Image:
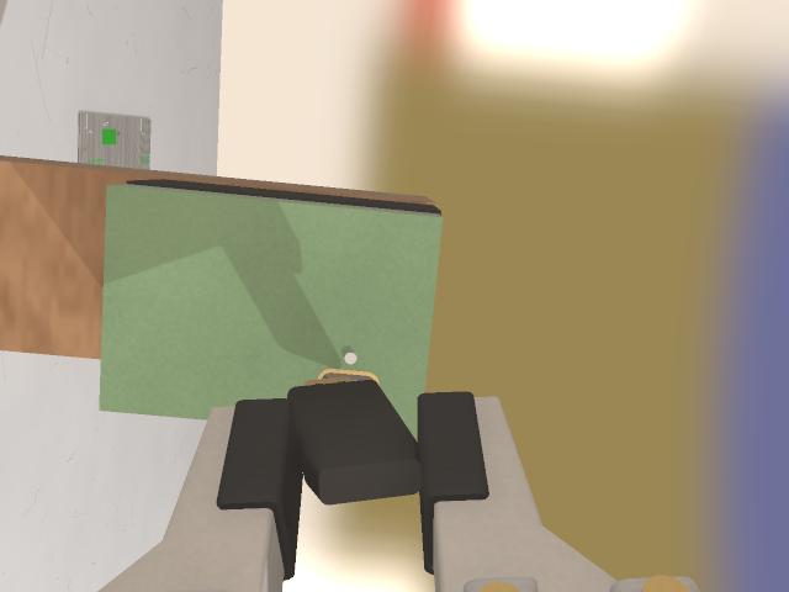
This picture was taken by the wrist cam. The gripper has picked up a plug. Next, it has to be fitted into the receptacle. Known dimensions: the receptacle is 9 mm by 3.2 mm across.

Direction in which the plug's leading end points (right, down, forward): [-0.21, -0.17, 0.96]
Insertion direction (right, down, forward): [-0.01, -0.16, 0.99]
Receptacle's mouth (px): (348, 383)
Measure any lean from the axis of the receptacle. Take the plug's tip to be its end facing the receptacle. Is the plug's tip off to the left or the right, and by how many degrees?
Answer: The left, 11°
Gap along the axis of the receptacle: 1.8 mm
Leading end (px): (327, 385)
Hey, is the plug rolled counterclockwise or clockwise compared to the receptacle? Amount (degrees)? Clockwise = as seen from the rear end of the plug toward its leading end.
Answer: Counterclockwise, 8°
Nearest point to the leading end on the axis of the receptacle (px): (347, 386)
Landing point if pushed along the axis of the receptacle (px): (328, 382)
